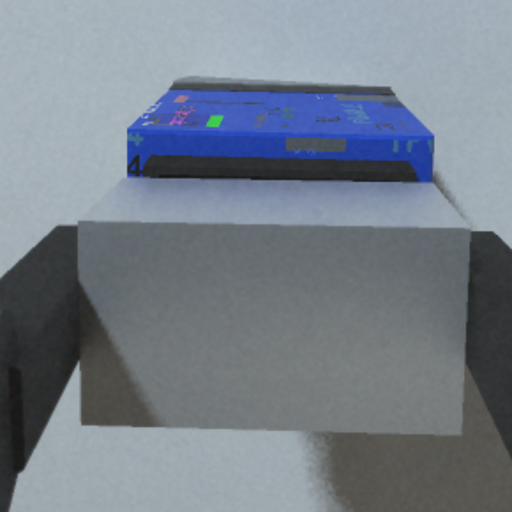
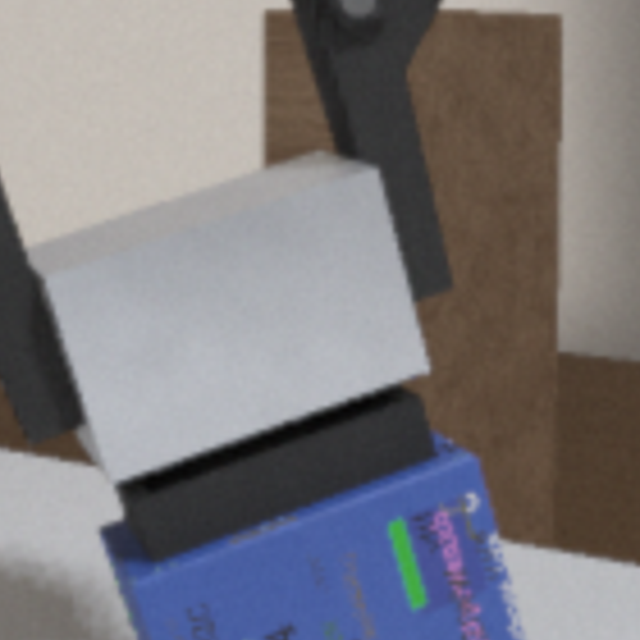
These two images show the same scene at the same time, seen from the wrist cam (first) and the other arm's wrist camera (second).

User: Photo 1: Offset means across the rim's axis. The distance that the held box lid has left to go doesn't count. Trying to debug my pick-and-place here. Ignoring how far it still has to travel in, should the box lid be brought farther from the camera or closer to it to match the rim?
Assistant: Closer
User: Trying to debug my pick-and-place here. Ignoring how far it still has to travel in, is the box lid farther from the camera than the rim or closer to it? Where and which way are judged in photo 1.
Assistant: Farther
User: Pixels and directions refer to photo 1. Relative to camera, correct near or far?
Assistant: Near
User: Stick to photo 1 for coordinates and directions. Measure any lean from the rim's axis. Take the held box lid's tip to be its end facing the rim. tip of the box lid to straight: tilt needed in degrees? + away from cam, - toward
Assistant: -2.0°
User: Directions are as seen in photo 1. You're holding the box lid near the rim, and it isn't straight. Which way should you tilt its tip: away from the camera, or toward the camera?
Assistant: toward
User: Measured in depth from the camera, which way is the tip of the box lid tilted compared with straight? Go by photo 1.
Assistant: Away from the camera
